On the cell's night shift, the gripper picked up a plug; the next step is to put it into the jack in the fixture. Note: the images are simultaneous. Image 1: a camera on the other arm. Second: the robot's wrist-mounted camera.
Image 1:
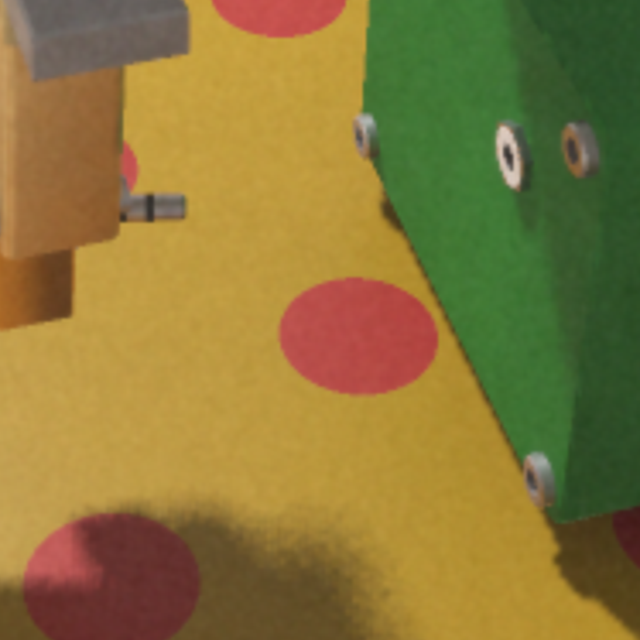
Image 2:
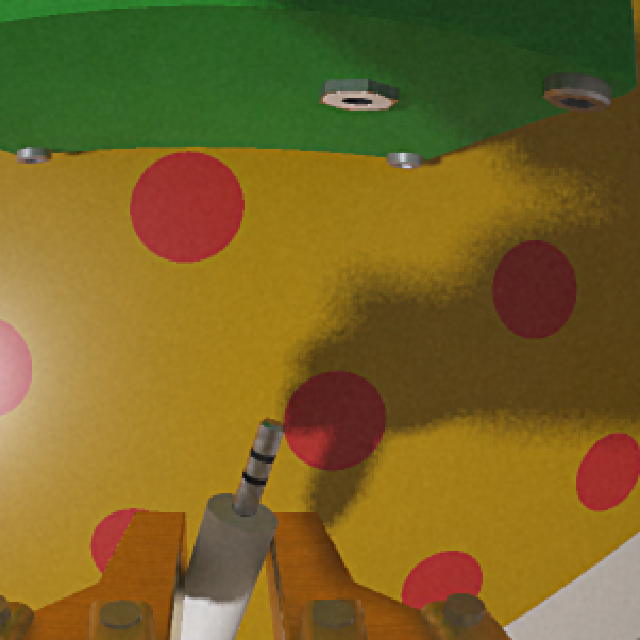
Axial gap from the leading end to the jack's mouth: 40.8 mm
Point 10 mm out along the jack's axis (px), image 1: (435, 170)
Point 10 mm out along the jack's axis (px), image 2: (354, 182)
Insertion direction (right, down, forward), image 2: [0.04, -0.93, -0.35]
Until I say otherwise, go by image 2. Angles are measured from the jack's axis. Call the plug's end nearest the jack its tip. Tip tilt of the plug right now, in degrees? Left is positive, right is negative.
-16°
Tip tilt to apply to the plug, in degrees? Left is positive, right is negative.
+16°
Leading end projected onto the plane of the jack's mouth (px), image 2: (286, 106)
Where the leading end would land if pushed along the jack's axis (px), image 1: (484, 148)
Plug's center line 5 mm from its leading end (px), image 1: (147, 207)
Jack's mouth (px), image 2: (357, 101)
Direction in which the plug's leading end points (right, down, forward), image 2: [0.31, -0.89, -0.34]
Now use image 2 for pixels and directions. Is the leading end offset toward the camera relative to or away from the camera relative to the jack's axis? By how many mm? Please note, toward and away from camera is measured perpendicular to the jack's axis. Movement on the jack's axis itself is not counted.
Away, 4.2 mm
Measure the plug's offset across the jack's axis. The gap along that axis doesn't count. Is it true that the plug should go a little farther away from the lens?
No
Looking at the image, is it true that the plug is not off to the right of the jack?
Yes
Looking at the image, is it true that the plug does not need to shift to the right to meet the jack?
No
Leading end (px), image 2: (273, 422)
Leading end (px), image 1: (186, 206)
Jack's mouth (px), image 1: (508, 156)
